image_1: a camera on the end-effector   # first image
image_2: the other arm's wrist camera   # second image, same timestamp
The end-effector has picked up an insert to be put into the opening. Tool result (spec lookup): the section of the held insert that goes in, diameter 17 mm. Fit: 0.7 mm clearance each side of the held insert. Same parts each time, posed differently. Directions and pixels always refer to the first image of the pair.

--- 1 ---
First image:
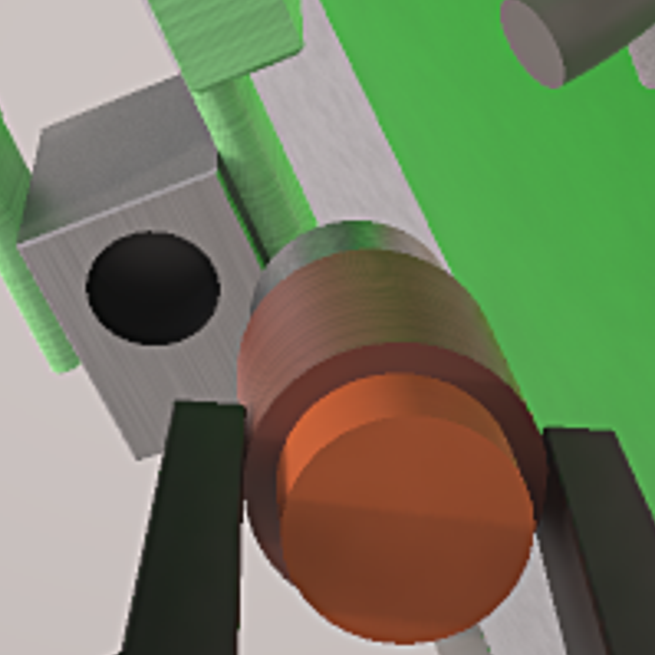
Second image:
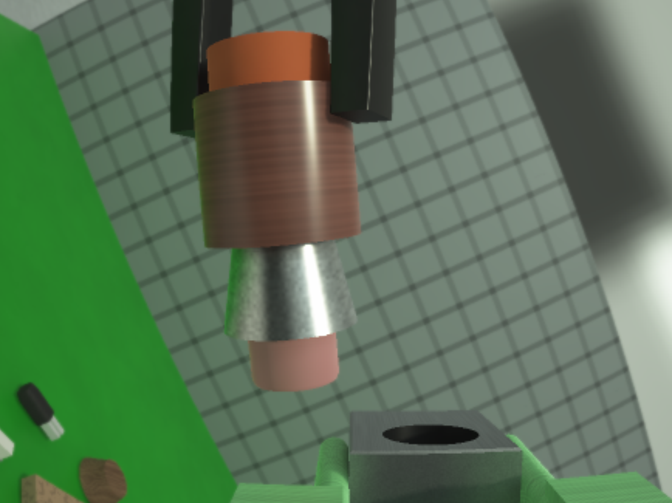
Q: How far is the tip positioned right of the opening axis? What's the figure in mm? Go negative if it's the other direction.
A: +25.8

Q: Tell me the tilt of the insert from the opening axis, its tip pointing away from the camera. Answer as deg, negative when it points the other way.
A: +11
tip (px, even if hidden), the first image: x=345, y=288
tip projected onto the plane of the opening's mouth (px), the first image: x=340, y=249

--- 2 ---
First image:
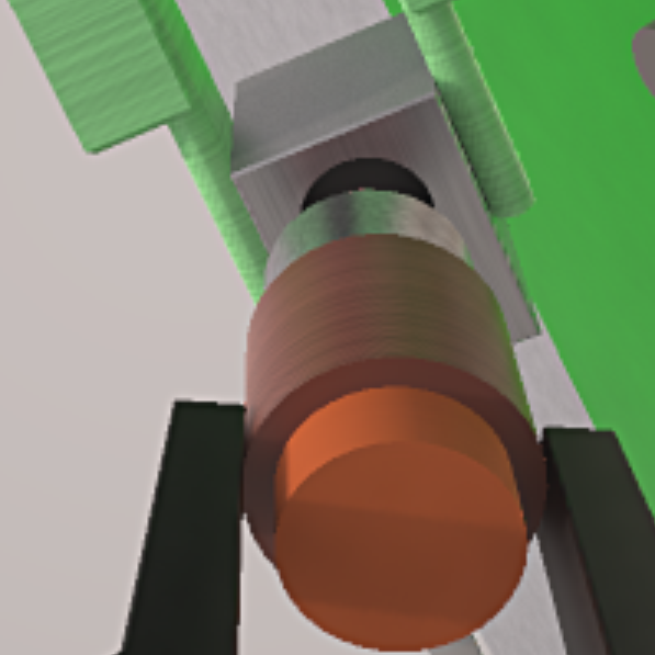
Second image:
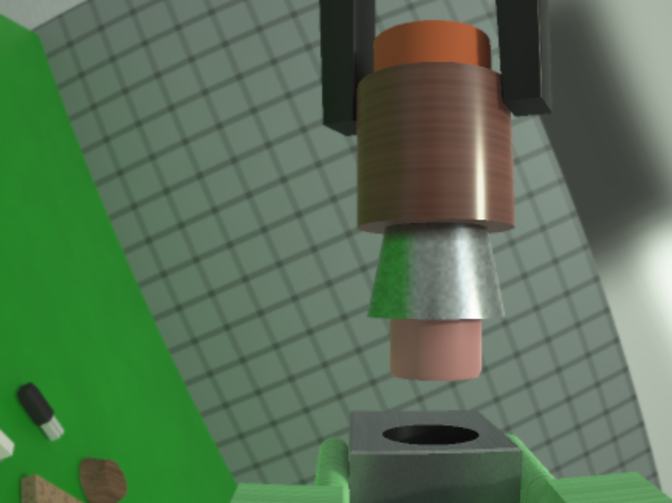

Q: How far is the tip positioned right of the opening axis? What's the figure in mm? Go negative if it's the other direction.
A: -0.9

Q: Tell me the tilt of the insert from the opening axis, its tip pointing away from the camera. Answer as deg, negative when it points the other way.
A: 0
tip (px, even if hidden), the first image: x=364, y=247
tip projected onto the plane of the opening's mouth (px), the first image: x=359, y=210

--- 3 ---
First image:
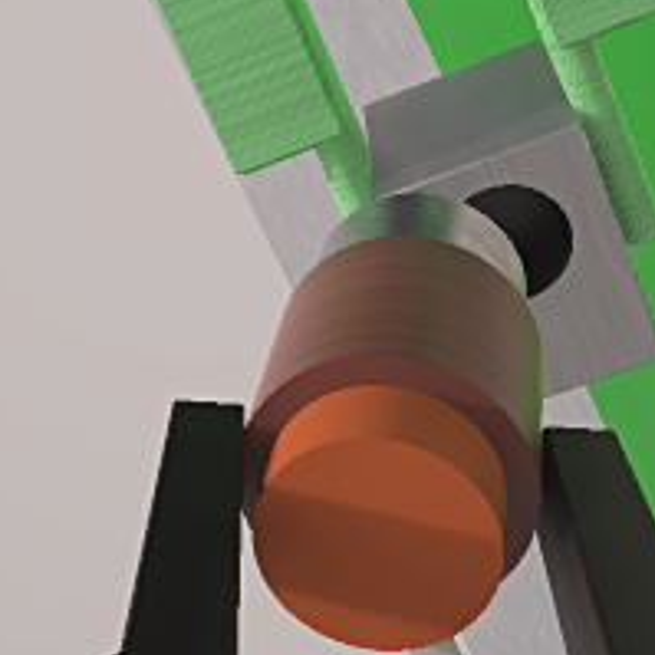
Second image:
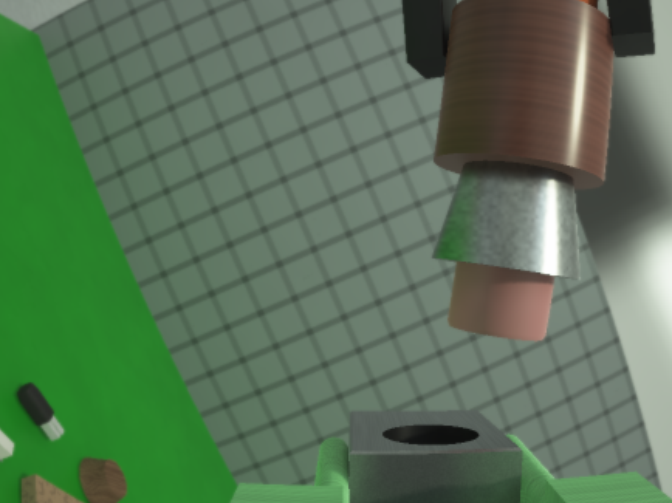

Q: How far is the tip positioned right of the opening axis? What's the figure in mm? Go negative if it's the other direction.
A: -10.8

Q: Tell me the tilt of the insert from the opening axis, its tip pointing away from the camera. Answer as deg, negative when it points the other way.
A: +3
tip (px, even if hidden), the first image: x=425, y=251
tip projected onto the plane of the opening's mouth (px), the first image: x=413, y=189
